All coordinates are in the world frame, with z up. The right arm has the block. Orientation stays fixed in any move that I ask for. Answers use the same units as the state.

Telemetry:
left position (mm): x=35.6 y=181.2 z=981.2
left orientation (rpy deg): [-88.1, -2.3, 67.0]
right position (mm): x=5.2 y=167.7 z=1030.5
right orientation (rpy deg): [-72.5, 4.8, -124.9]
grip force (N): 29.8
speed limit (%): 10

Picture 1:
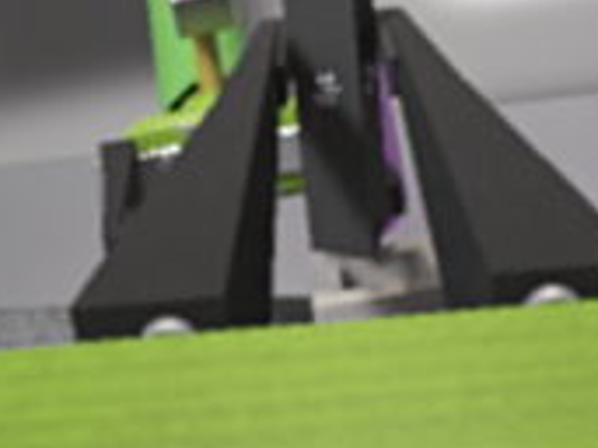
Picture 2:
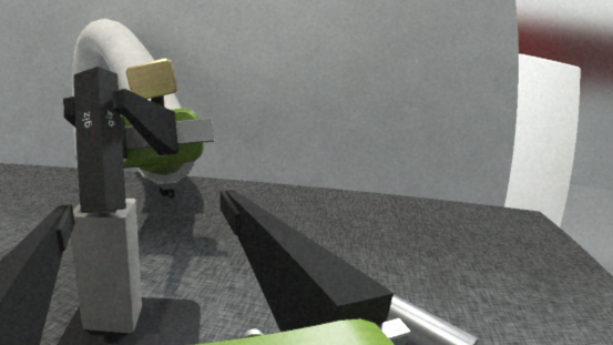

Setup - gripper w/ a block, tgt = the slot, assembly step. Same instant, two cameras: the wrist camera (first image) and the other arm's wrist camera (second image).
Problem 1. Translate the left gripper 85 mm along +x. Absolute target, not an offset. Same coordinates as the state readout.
x=120.6 y=181.2 z=981.2
